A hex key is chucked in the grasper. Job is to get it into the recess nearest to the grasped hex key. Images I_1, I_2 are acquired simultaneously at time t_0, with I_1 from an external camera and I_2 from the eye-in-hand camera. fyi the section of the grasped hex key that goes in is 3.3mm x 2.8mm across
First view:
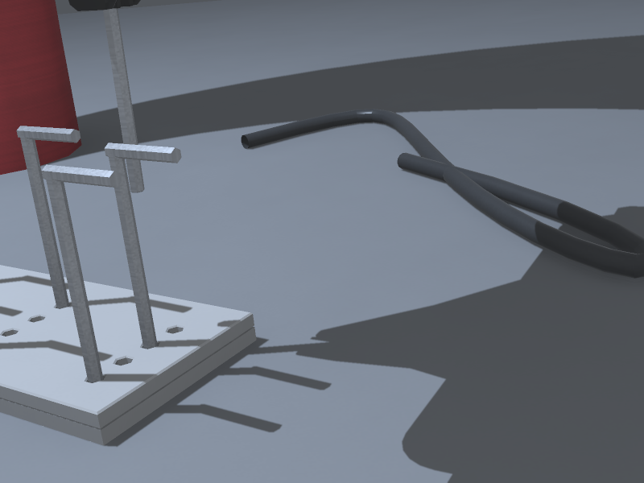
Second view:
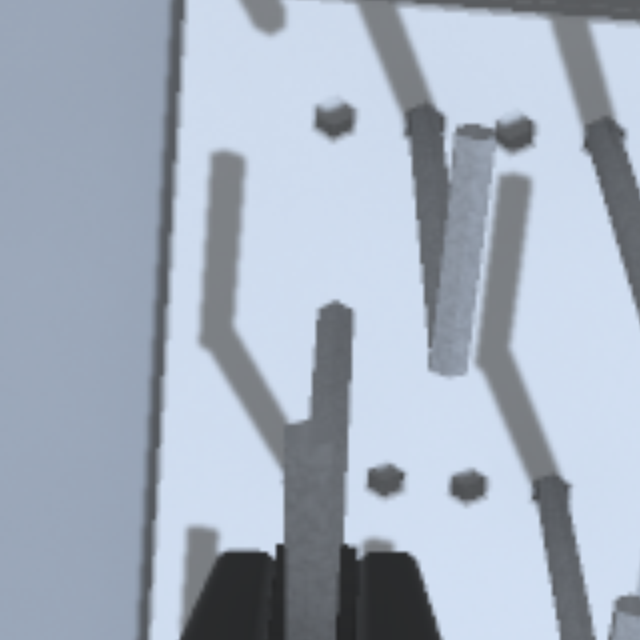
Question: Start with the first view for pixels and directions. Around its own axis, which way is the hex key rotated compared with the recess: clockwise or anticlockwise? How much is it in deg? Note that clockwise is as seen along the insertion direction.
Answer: Unclear from this view: somewhere between 14° clockwise and 14° anticlockwise. A closer look or another angle would help.
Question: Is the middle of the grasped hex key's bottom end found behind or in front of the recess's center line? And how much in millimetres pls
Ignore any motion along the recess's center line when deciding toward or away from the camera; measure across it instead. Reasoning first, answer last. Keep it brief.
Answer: The first view: tip at [137, 191], recess at [175, 329]
The second view: tip at [335, 317], recess at [334, 119]
Let g be the gap along the axis, d the offset away from the first view's camera, and s the offset to the right in the first view
s ≈ -3.0 mm
In the first view it looks 31.9 mm out along the axis: 0.92 g + 0.4 d = 31.9
In the second view it looks 0.0 mm across the axis (right is positive): -0.75 d - 0.66 s = 0.0
Solving: g = 33.5 mm, d = 2.6 mm
Answer: Behind, 2.6 mm
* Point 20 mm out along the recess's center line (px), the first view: [161, 249]
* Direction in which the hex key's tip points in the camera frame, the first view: [0.08, 0.95, 0.31]
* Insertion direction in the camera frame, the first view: [0.10, 0.94, 0.34]
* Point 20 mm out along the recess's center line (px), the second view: [335, 203]
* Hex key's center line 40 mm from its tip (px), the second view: [318, 599]
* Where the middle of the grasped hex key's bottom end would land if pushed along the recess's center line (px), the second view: [334, 158]
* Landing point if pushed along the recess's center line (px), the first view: [161, 327]
